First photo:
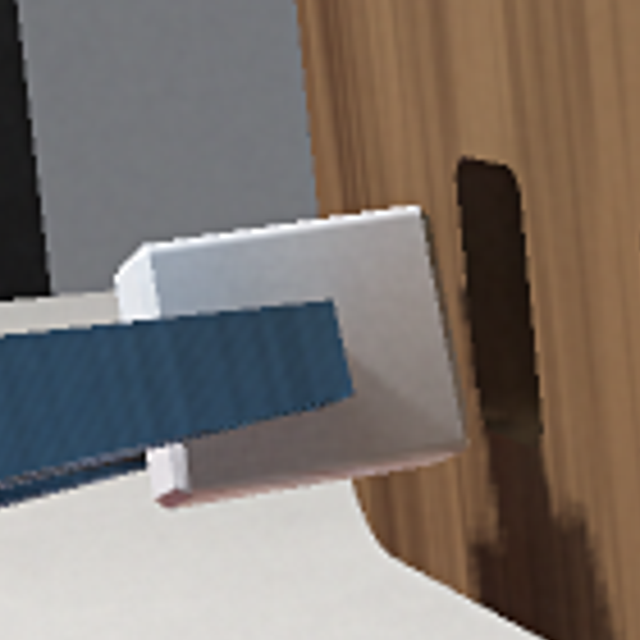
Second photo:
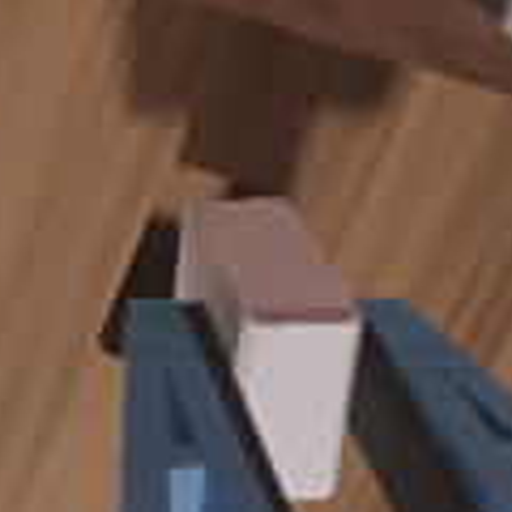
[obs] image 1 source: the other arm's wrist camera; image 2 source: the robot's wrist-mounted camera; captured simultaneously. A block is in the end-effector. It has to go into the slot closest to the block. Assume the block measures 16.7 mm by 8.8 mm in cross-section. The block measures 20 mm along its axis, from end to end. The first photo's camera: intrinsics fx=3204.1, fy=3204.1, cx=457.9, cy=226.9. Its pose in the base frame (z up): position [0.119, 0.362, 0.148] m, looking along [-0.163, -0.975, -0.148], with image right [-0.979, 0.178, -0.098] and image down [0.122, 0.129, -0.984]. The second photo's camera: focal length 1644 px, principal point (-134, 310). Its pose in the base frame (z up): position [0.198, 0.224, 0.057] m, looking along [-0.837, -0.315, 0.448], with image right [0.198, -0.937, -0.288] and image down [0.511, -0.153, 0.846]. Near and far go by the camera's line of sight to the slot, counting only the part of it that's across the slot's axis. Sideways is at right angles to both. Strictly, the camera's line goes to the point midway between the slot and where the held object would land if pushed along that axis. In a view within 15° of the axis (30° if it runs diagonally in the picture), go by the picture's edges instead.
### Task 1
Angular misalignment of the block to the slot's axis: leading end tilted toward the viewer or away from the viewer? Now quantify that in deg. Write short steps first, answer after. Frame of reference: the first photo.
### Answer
If it were straight, the block would be seen about 70° from end-on
It's seen about 73° from end-on
Its back end leans 73 - 70 = 3° away from the viewer, so its leading end points toward the viewer
Final answer: toward, 3°

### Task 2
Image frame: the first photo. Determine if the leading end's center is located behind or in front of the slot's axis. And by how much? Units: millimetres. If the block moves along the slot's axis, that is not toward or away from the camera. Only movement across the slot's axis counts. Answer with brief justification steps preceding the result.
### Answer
The first photo: leading end at (436, 334), slot at (498, 301)
The second photo: leading end at (225, 284), slot at (190, 276)
Let g be the gap along the axis, d the offset away from the first photo's camera, and s the offset downward in the first photo
s ≈ 1.5 mm
In the first photo it looks 4.5 mm out along the axis: 0.93 g + 0.37 d = 4.5
In the second photo it looks 2.4 mm across the axis (right is positive): 0.87 d + 0.49 s = 2.4
Solving: g = 4.1 mm, d = 1.9 mm
Final answer: behind, 1.9 mm

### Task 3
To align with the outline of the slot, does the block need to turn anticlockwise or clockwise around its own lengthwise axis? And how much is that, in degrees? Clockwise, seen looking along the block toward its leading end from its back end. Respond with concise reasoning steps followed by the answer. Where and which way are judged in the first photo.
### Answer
Across its leading end, its midline runs from (415, 226) to (457, 443)
Matched to the slot, that would run from (425, 224) to (447, 442)
So it's rolled about 17° anticlockwise
Final answer: clockwise, 17°
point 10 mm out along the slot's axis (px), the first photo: (359, 324)
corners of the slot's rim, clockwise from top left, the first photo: (453, 153), (518, 167), (545, 453), (480, 426)
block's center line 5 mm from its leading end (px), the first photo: (365, 345)
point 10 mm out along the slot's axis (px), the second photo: (212, 331)
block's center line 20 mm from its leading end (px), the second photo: (292, 411)
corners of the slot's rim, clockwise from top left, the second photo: (171, 162), (294, 197), (209, 383), (91, 351)
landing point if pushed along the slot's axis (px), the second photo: (216, 263)
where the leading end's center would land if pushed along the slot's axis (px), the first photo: (492, 324)

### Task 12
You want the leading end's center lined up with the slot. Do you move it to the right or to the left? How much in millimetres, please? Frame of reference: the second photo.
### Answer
left, 2.4 mm

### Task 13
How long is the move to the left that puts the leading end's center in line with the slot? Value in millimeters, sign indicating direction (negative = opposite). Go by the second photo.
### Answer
2.4
